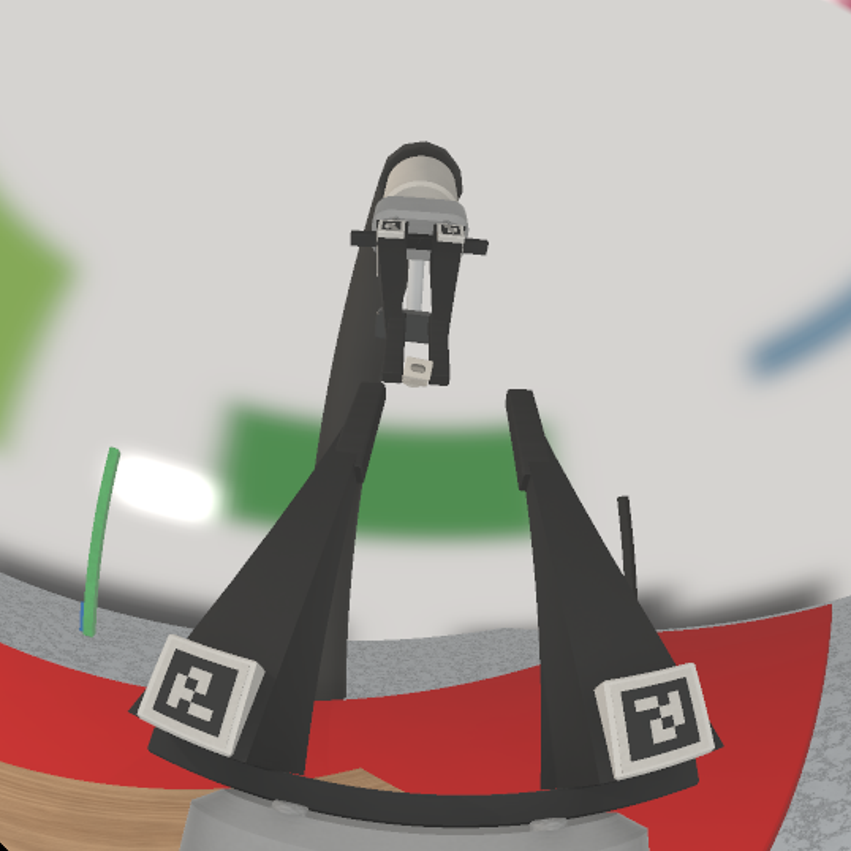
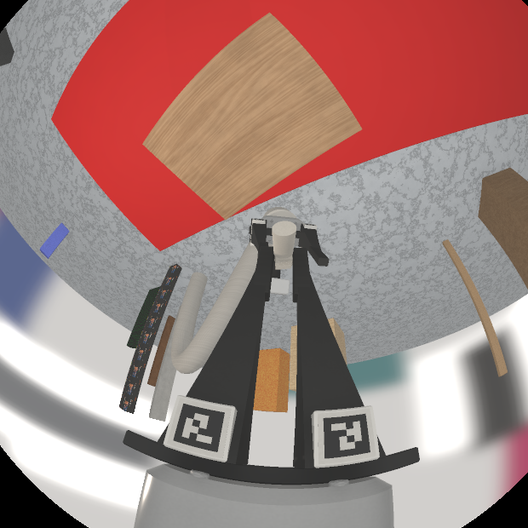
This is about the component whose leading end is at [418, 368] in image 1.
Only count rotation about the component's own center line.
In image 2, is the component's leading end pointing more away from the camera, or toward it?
Away

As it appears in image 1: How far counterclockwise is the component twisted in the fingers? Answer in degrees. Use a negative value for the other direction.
-8
